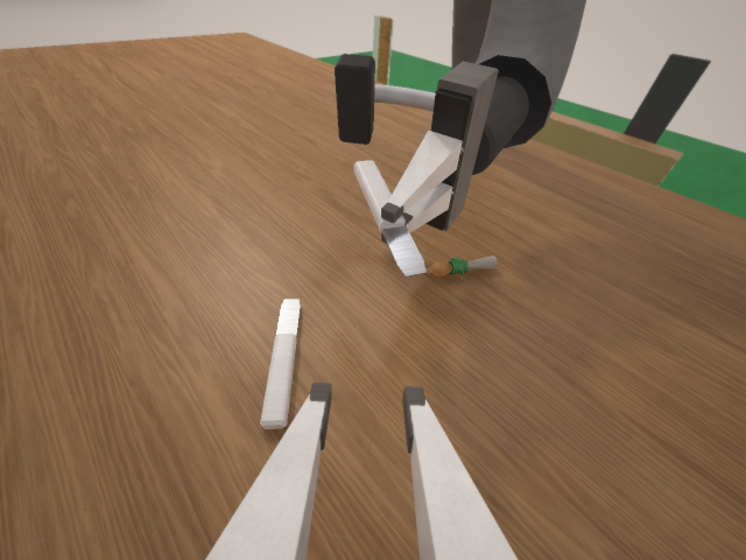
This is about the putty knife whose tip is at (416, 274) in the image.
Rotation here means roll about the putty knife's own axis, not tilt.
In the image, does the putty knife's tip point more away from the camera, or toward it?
toward
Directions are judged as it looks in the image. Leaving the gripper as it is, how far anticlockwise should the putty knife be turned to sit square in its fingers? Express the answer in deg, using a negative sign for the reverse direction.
6
